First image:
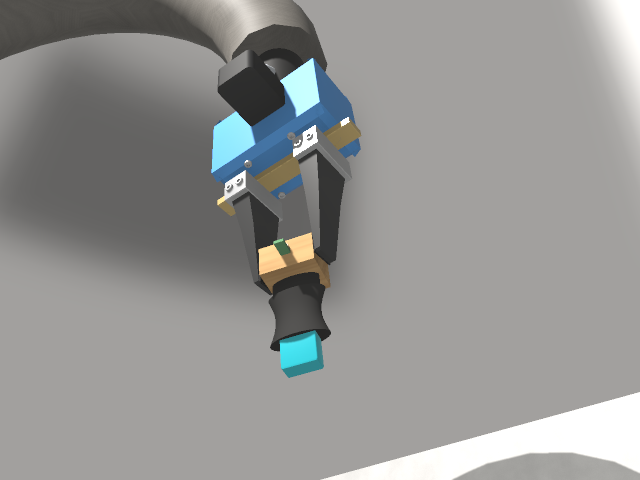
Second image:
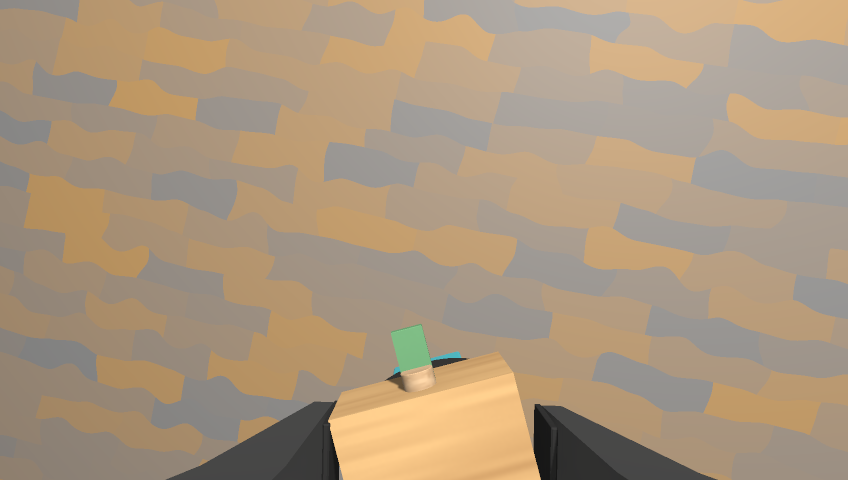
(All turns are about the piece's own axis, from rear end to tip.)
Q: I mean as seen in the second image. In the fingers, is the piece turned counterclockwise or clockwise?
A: counterclockwise

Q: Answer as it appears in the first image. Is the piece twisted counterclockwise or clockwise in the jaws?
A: clockwise

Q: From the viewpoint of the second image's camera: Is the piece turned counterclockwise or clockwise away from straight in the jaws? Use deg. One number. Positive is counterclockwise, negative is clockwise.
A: +16

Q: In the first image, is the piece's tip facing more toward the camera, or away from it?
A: toward

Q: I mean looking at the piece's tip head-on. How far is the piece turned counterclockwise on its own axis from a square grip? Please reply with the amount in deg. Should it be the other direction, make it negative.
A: -16
